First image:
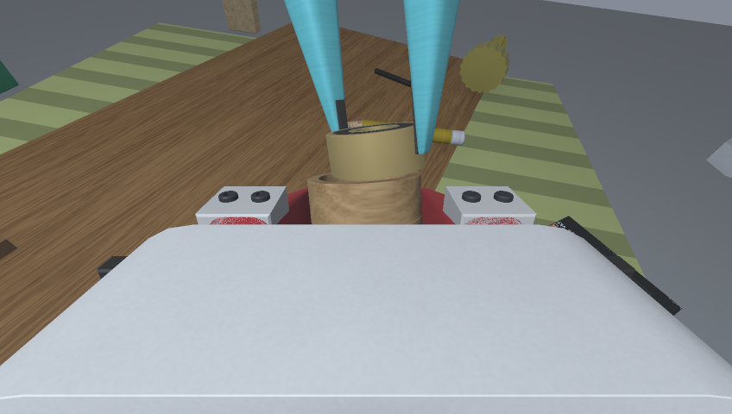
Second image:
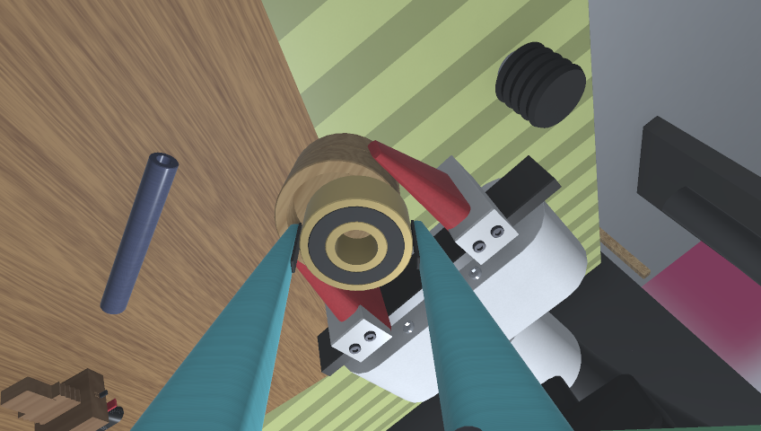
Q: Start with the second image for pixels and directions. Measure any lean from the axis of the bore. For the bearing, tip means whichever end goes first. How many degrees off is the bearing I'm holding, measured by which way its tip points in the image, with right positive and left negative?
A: -2.7°
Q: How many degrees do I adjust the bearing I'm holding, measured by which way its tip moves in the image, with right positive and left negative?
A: 2.7°
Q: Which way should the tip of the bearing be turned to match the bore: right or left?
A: Right
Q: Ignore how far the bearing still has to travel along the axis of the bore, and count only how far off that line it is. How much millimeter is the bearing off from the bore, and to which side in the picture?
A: 6.0 mm to the right
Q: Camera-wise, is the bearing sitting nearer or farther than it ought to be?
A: nearer
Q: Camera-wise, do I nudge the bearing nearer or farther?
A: farther
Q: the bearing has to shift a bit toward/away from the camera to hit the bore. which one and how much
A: away, 1.9 mm
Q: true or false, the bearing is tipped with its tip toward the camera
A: true
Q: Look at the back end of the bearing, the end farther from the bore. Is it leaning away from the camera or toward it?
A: Away
